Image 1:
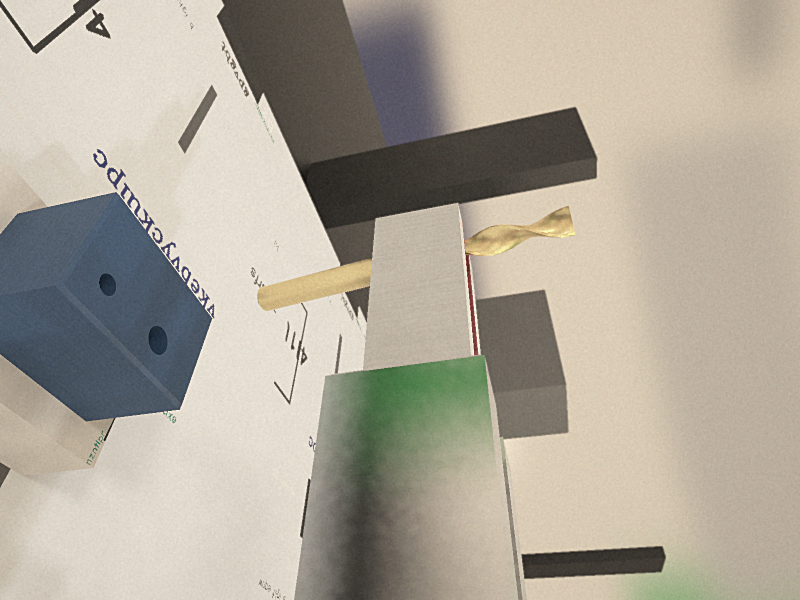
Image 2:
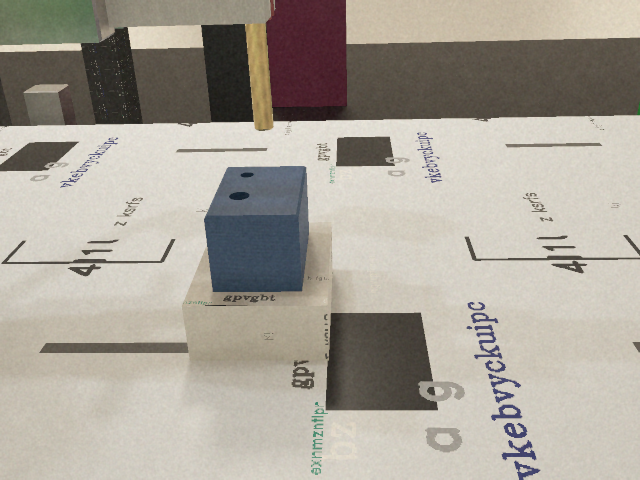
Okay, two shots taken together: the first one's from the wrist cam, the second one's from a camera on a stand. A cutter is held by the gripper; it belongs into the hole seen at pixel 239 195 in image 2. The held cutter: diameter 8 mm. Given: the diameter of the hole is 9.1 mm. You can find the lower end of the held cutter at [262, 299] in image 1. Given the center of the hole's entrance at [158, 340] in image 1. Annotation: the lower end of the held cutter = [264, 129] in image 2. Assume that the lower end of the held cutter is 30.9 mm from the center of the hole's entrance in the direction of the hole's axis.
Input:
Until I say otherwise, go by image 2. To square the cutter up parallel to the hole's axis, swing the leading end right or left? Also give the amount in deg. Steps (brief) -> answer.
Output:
Leading end at [264, 129]
30 mm back along its center line: [257, 54]
If it were straight, that would be at [259, 55]
The difference has a component of 0.8 px left
At about 2.54 px/mm, that's 0.8 / 2.54 = 0.3 mm
Its back end leans asin(0.3 / 30) = 1° that way, so its leading end points right
Answer: 1° left

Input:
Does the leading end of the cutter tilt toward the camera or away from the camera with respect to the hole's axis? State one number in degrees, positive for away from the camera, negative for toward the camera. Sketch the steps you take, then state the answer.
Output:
If it were straight, the cutter would be seen about 72° from end-on
It's seen about 80° from end-on
Its back end leans 80 - 72 = 8° away from the camera, so its leading end points toward the camera
Answer: -8

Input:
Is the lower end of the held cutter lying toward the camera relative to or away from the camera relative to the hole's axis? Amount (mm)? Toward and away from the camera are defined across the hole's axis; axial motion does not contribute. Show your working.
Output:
Image 2: leading end at [264, 129], hole at [239, 195]
Image 1: leading end at [262, 299], hole at [158, 340]
Let g be the gap along the axis, d the offset away from image 2's camera, and s the offset to the right in image 2
s ≈ 12.8 mm
In image 2 it looks 26.4 mm out along the axis: 0.92 g + 0.39 d - 0.01 s = 26.4
In image 1 it looks 31.7 mm out along the axis: 0.81 g - 0.48 d + 0.33 s = 31.7
Solving: g = 31.0 mm, d = -5.0 mm
Answer: 5.0 mm toward
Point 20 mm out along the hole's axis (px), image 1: [216, 331]
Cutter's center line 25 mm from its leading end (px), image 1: [332, 281]
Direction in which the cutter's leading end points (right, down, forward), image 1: [-0.93, 0.22, 0.31]
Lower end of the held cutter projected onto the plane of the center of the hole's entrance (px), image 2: [269, 198]
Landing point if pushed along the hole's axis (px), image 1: [176, 313]

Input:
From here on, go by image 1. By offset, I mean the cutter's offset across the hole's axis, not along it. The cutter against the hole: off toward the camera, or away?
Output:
away

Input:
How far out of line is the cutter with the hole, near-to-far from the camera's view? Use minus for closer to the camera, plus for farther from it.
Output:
+11.5 mm
